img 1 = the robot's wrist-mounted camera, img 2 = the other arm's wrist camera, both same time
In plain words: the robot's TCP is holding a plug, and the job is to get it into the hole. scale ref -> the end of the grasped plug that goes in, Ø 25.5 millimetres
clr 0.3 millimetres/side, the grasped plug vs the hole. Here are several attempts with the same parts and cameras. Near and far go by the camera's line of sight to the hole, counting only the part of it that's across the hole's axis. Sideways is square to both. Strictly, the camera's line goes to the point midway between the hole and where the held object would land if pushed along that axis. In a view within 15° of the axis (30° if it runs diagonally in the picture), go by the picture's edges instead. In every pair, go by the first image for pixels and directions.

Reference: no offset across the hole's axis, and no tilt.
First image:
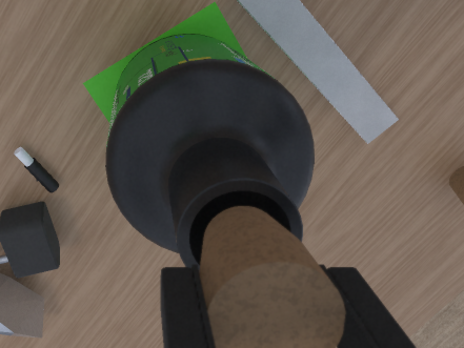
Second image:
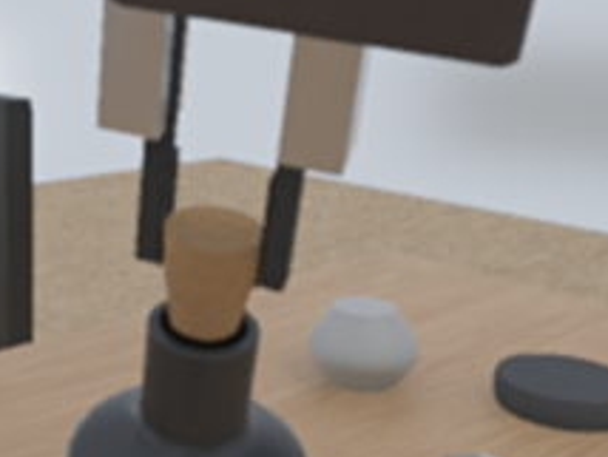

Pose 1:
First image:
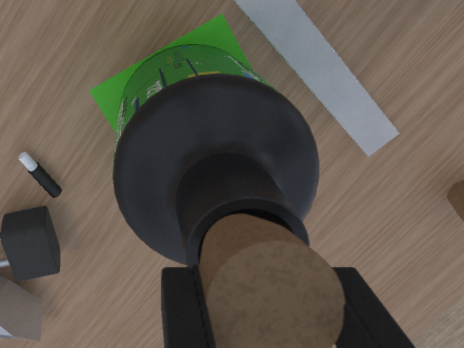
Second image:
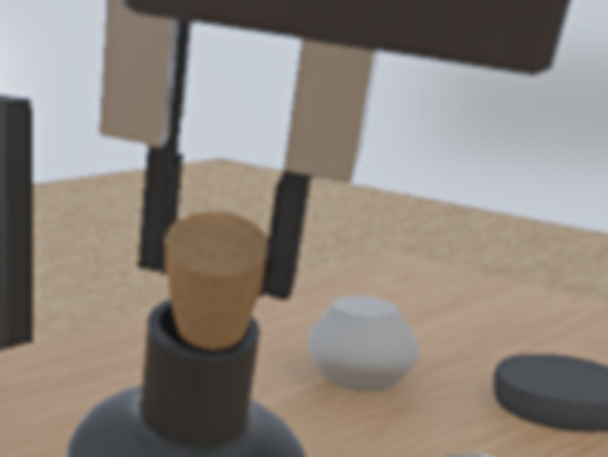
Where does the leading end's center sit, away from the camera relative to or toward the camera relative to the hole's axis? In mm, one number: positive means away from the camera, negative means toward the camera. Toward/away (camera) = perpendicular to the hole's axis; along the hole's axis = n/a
-3.1

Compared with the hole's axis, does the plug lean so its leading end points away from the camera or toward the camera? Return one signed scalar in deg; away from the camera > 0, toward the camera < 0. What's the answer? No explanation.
10.2

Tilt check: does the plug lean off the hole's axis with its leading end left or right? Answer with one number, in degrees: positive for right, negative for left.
-4.8
